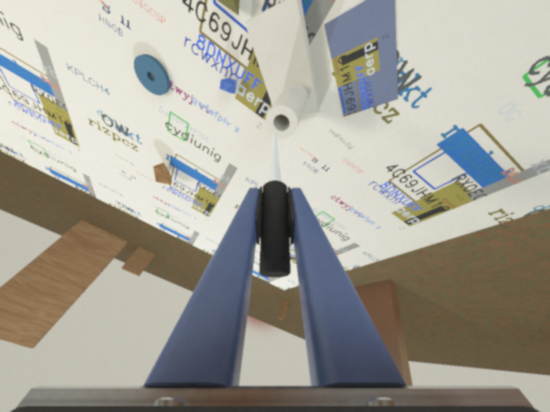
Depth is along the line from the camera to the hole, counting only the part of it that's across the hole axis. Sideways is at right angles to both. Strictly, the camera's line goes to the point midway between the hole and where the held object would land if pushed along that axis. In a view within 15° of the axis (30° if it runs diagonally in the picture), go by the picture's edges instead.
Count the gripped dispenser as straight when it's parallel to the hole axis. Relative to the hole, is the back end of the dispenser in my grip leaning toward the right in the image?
Yes
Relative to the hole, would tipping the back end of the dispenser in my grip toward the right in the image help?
No
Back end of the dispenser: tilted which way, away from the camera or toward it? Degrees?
Away from the camera, 5°
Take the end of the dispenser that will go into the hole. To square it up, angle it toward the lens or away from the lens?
Away from the lens
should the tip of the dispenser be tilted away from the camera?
yes
